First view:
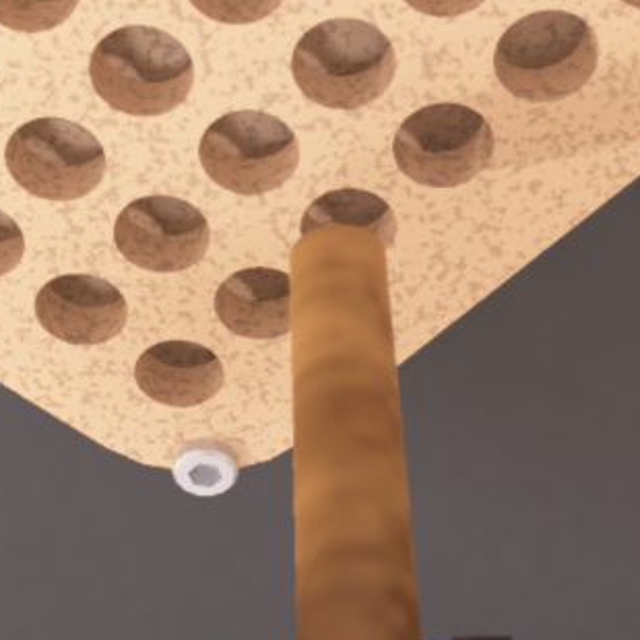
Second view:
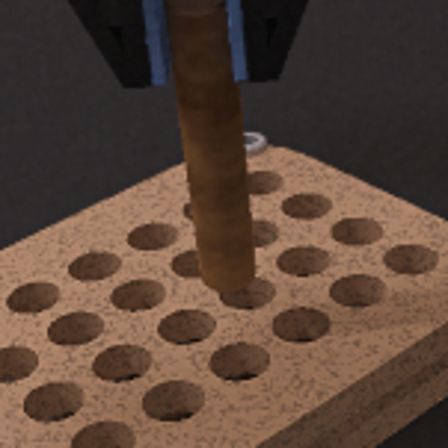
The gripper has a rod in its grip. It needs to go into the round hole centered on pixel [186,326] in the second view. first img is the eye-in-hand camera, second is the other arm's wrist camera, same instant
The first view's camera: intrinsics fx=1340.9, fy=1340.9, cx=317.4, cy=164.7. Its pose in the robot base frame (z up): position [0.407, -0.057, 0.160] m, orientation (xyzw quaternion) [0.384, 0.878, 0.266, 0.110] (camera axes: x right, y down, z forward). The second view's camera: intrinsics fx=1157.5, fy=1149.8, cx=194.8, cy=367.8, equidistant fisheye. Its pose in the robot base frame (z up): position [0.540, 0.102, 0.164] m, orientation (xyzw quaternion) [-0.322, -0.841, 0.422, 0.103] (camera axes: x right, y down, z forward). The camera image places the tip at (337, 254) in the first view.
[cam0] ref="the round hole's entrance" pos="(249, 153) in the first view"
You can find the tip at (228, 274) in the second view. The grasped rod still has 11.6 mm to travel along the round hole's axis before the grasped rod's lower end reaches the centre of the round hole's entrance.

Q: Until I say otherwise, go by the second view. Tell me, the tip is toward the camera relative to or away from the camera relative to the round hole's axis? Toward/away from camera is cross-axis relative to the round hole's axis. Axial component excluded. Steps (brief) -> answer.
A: The second view: tip at (228, 274), round hole at (186, 326)
The first view: tip at (337, 254), round hole at (249, 153)
Let g be the gap along the axis, d the offset away from the second view's camera, and s the offset to the right in the second view
s ≈ 7.1 mm
In the second view it looks 6.8 mm out along the axis: 0.8 g + 0.59 d - 0.01 s = 6.8
In the first view it looks 8.1 mm out along the axis: 0.54 g - 0.81 d - 0.23 s = 8.1
Solving: g = 11.7 mm, d = -4.2 mm
Answer: Toward
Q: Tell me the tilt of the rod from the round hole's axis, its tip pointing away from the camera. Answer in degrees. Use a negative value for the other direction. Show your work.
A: Tip at (228, 274)
30 mm back along its center line: (209, 107)
If it were straight, that would be at (209, 87)
The difference has a component of 16.6 px toward the camera
At about 3.26 px/mm, that's 16.6 / 3.26 = 5.1 mm
Its back end leans asin(5.1 / 30) = 10° that way, so its tip points away from the camera
Answer: 10
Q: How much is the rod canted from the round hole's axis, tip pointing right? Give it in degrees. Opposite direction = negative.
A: 1
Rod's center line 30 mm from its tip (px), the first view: (356, 577)
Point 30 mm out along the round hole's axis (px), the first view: (235, 380)
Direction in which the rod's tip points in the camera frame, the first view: [-0.03, -0.68, 0.73]
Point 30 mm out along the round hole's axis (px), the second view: (164, 155)
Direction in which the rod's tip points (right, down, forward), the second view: [0.10, 0.66, 0.75]
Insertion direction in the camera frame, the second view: [0.10, 0.78, 0.62]
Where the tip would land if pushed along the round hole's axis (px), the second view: (234, 337)
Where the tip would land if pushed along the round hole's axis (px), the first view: (334, 177)
